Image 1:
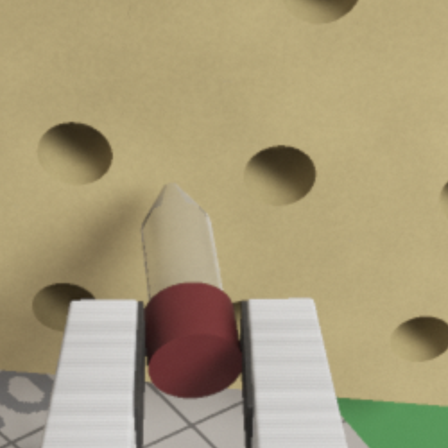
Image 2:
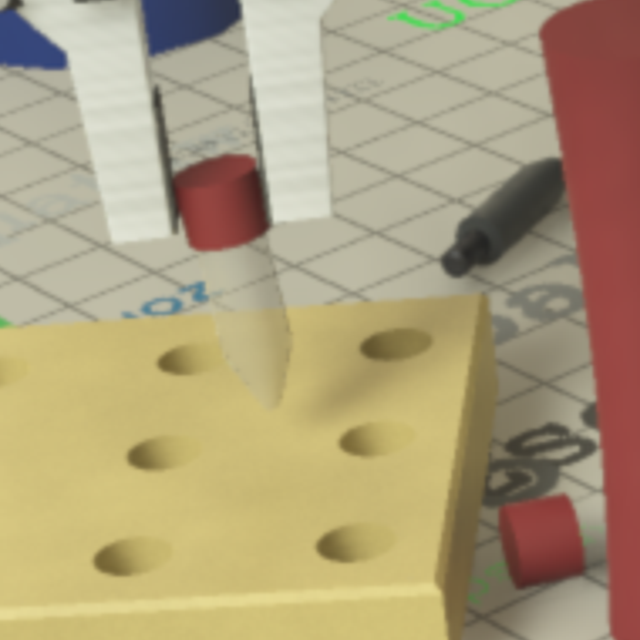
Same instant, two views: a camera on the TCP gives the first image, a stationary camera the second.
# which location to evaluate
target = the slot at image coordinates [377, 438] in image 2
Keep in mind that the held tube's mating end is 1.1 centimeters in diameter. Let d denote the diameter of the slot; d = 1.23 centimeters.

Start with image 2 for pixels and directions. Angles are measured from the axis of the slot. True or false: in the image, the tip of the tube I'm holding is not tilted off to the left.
True

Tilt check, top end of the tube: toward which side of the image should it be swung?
Right

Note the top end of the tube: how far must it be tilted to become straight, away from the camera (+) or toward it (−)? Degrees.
-3°

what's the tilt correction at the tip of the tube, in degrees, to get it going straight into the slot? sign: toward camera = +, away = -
-3°

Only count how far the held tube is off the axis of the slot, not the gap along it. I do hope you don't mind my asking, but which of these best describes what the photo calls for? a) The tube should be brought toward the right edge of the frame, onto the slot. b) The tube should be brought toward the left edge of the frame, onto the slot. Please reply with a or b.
a

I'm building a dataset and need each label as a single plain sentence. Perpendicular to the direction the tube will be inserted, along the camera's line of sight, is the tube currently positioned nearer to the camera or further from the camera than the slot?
It is positioned further from the camera.

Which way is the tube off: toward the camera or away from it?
Away from the camera, 2.7 mm.
